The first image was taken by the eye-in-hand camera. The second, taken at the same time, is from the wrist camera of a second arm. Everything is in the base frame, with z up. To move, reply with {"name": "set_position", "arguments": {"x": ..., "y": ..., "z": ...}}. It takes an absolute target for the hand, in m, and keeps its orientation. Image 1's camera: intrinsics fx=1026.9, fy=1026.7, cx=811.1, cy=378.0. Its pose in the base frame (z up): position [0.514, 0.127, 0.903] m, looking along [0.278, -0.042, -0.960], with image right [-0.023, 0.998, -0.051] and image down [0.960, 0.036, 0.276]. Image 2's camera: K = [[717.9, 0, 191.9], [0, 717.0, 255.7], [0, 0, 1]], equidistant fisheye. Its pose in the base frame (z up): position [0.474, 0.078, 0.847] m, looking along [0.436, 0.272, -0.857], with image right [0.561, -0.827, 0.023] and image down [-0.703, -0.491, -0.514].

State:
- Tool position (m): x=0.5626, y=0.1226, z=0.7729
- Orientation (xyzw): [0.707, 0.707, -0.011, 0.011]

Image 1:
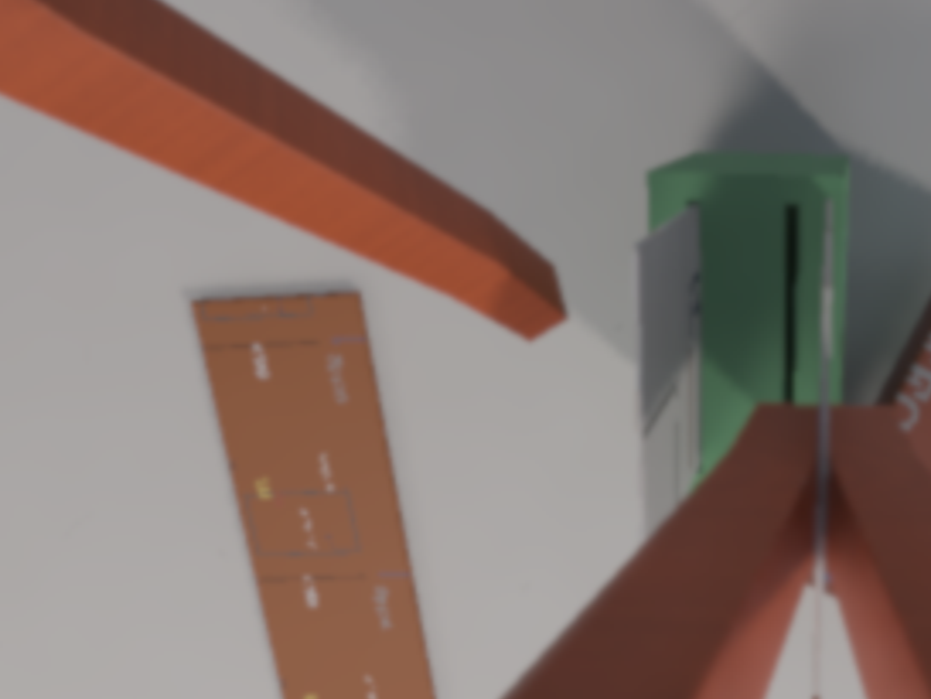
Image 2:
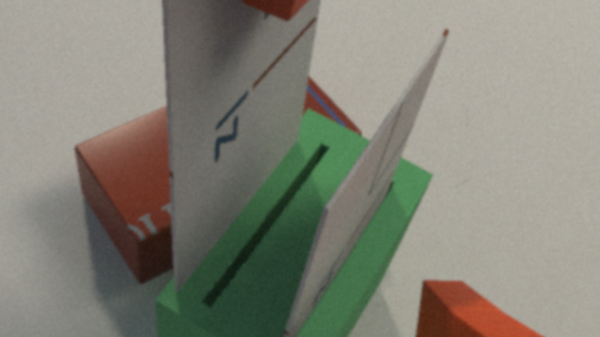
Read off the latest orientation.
[0.707, 0.707, -0.011, 0.011]
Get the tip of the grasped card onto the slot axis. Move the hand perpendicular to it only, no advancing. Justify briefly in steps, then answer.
Now at x=0.5626, y=0.1226, z=0.7729
Move by x=0.0019, y=-0.0071, z=0.0000
x: 0.5626 + 0.0019 = 0.5645
y: 0.1226 - 0.0071 = 0.1155
z: 0.7729 + 0.0000 = 0.7729
Answer: {"name": "set_position", "arguments": {"x": 0.5645, "y": 0.1155, "z": 0.7729}}
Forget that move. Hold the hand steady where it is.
{"name": "set_position", "arguments": {"x": 0.5626, "y": 0.1226, "z": 0.7729}}
